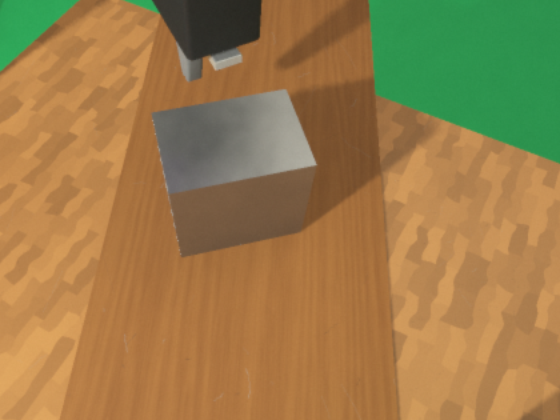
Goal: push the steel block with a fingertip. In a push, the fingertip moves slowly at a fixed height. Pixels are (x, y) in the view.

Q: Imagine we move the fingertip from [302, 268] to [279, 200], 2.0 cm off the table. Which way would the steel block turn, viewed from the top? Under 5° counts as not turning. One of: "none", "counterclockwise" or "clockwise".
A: counterclockwise
